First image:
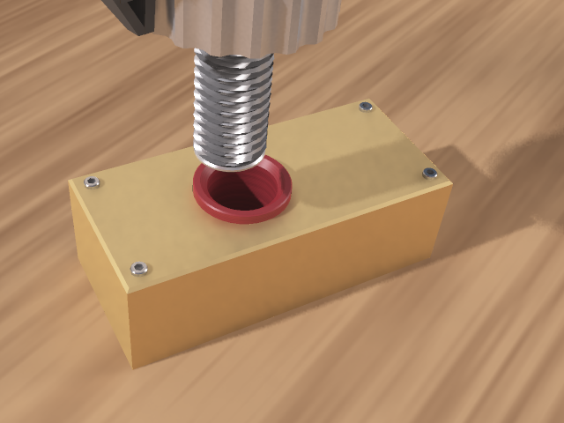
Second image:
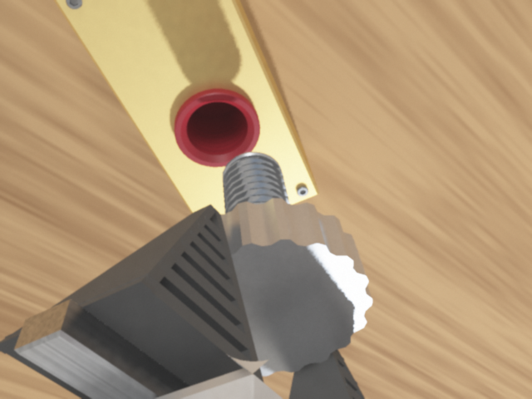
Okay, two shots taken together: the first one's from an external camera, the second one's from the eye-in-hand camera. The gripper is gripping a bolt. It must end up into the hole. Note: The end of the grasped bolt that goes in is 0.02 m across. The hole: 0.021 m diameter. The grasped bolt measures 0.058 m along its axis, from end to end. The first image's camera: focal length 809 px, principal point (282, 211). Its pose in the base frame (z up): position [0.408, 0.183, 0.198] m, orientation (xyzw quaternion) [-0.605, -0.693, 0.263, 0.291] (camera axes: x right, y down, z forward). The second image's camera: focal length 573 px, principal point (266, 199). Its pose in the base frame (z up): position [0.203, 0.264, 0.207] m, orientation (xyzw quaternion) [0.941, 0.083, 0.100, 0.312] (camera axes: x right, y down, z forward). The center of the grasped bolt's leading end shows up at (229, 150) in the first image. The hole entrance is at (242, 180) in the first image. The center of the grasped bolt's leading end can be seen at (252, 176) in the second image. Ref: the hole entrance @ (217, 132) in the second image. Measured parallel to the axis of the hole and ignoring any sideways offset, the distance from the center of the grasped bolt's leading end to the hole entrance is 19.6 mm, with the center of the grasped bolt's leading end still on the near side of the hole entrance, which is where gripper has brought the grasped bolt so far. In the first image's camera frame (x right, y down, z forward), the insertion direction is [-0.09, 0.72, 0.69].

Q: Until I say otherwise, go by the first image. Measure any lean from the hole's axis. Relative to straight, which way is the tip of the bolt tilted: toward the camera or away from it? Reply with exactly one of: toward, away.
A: toward
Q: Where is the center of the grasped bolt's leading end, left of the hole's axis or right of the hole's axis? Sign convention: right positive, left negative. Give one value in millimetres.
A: -4
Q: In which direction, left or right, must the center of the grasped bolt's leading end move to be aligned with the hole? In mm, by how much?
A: 4 mm right
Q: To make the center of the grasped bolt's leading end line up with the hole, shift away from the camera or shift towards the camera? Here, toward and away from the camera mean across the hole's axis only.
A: away
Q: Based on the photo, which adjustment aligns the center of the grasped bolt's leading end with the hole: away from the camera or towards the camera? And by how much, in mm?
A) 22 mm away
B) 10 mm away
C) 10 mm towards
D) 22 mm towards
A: B
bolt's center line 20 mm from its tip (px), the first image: (232, 88)
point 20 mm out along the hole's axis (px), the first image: (246, 127)
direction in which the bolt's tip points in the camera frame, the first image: [-0.08, 0.74, 0.67]
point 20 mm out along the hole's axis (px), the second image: (222, 165)
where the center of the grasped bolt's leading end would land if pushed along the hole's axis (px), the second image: (245, 143)
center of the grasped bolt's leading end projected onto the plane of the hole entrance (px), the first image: (226, 203)
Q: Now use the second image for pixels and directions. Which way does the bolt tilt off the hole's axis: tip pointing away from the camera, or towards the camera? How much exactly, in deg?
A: 0°
